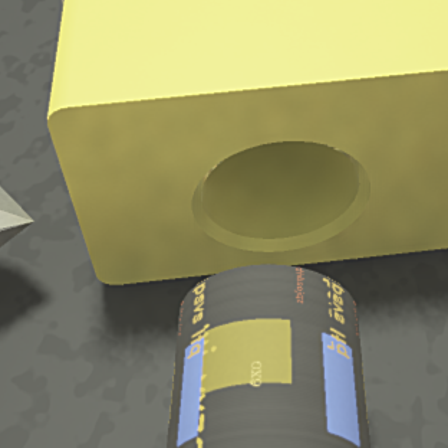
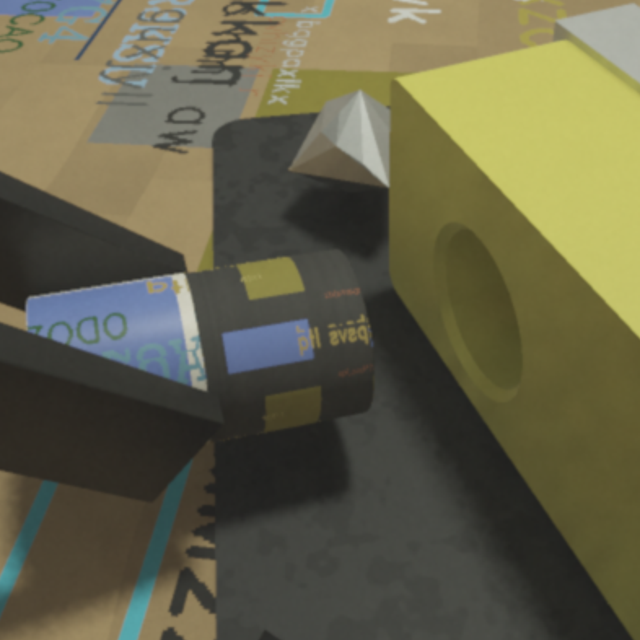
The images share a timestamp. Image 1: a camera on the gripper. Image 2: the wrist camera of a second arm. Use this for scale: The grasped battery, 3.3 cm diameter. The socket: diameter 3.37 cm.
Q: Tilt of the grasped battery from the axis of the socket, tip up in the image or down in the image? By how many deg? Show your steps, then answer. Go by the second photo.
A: Tip at [350, 330]
30 mm back along its center line: [202, 356]
If it were straight, that would be at [207, 372]
The difference has a component of 16.8 px up in the image
At about 5.19 px/mm, that's 16.8 / 5.19 = 3.2 mm
Its back end leans asin(3.2 / 30) = 6° that way, so its tip points down in the image
Answer: down, 6°
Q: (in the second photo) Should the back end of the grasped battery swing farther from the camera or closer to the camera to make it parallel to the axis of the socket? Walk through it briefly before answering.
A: If it were straight, the grasped battery would be seen about 75° from end-on
It's seen about 77° from end-on
Its back end leans 77 - 75 = 2° farther from the camera, so its tip points closer to the camera
Answer: closer
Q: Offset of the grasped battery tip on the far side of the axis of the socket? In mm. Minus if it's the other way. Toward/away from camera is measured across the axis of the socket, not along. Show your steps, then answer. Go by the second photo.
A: The second photo: tip at [350, 330], socket at [474, 311]
The first photo: tip at [268, 315], socket at [281, 200]
Let g be the gap along the axis, d the offset away from the second photo's camera, and s the offset downward in the second photo
s ≈ -3.6 mm
In the second photo it looks 24.6 mm out along the axis: 0.93 g + 0.38 d = 24.6
In the first photo it looks -5.4 mm across the axis (right is positive): -0.74 d + 0.68 s = -5.4
Solving: g = 24.8 mm, d = 4.0 mm
Answer: 4.0
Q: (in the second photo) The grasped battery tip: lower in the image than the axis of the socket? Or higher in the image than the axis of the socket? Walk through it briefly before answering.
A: Tip at [350, 330], socket at [474, 311]
Gap along the axis ≈ 24.9 mm
Pushed straight in, it lands at [461, 297]
Its miss has a component of 17.5 px up in the image
Scale that way ≈ 4.92 px/mm
Offset = 17.5 / 4.92 = 3.6 mm
Answer: higher
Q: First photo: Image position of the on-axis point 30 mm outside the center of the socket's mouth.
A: [300, 337]
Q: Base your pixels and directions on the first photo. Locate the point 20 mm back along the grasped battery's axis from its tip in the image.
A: [268, 426]
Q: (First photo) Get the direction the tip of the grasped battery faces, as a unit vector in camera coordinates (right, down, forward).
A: [0.00, -0.62, 0.79]
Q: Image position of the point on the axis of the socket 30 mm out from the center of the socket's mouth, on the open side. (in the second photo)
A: [337, 353]
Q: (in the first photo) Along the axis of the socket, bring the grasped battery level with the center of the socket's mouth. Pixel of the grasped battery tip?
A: [256, 204]
